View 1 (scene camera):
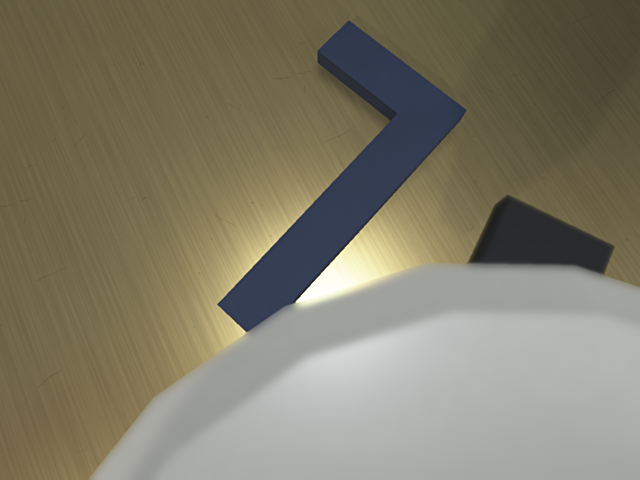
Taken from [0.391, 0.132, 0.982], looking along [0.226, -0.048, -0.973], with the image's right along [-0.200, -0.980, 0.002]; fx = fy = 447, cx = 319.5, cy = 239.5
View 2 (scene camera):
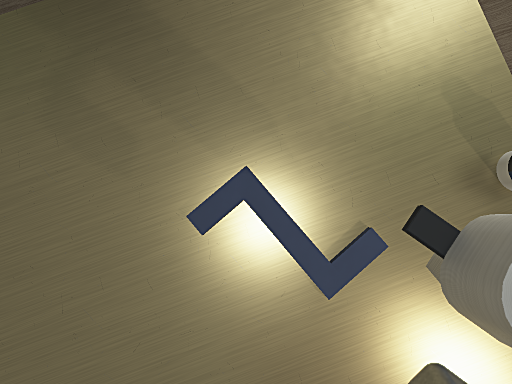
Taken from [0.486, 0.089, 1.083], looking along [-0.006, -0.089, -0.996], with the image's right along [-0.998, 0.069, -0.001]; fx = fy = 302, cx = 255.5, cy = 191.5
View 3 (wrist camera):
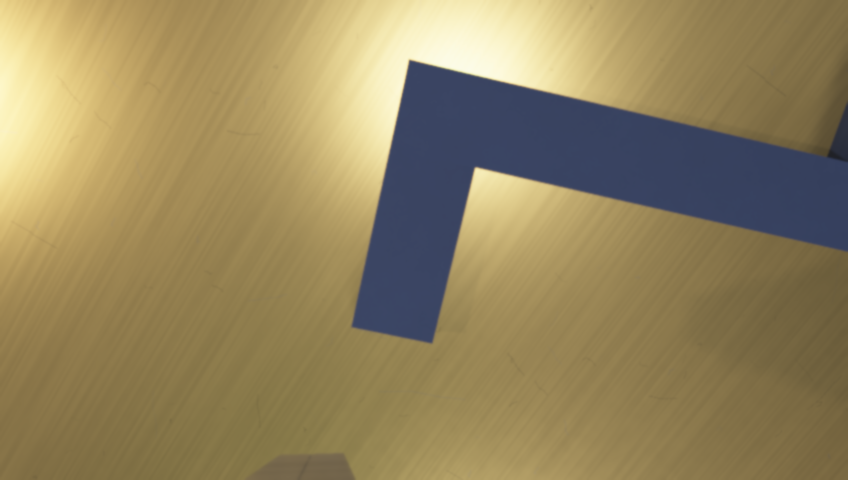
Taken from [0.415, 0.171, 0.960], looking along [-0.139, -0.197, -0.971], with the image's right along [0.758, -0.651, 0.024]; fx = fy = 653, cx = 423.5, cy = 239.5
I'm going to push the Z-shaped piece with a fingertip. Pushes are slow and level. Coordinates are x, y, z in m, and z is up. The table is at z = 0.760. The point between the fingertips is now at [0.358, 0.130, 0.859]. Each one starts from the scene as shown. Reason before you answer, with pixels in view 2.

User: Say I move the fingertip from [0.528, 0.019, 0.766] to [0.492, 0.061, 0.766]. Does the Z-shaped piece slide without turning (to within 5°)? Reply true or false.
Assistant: Center of mass: [286, 231]
Path: [212, 156] to [248, 192]
The line of the push goes through the center of mass.
That leaves almost no lever to turn it.
Answer: true

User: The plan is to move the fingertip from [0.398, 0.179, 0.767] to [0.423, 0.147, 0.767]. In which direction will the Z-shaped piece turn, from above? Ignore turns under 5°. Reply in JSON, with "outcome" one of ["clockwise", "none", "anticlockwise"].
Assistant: Center of mass: [286, 231]
Path: [349, 302] to [321, 271]
Looking along the push, its line passes 0.001 m left of the center of mass.
That leaves almost no lever to turn it.
Answer: {"outcome": "none"}

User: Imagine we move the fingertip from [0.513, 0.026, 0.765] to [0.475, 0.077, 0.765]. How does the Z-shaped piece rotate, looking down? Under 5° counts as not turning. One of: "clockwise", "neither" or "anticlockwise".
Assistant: Center of mass: [286, 231]
Path: [227, 161] to [265, 206]
The line of the push goes through the center of mass.
That leaves almost no lever to turn it.
Answer: neither

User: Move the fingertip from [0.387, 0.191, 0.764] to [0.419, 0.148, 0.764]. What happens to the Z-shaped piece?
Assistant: Center of mass: [286, 231]
Path: [359, 312] to [324, 271]
Looking along the push, its line passes 0.003 m right of the center of mass.
That leaves almost no lever to turn it.
Answer: It slides along with almost no turn.
